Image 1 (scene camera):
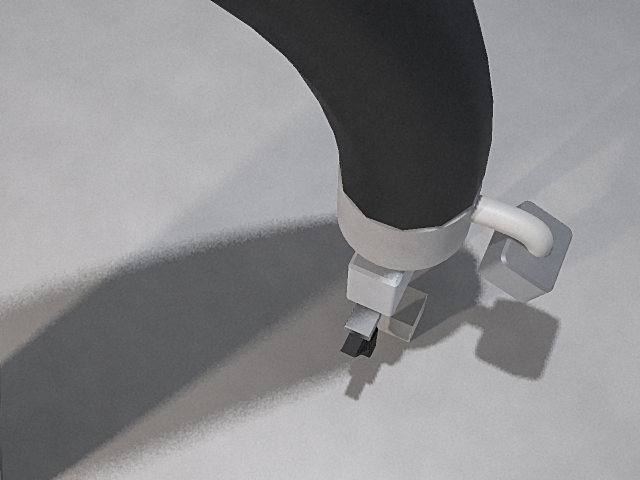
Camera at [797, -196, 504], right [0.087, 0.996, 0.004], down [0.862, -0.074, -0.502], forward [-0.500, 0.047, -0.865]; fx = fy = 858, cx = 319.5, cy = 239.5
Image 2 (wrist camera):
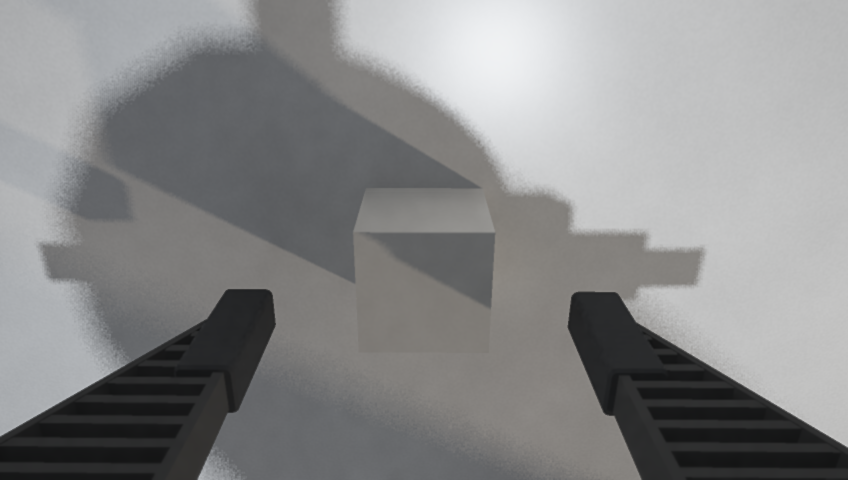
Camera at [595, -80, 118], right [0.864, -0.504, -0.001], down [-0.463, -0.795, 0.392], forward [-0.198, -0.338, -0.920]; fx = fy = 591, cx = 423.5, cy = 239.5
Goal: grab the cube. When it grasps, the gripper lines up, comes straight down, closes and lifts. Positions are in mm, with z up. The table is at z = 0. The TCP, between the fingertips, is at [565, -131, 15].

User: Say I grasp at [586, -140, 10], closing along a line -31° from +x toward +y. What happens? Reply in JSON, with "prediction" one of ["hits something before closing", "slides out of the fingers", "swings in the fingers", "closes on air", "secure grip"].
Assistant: {"prediction": "hits something before closing"}
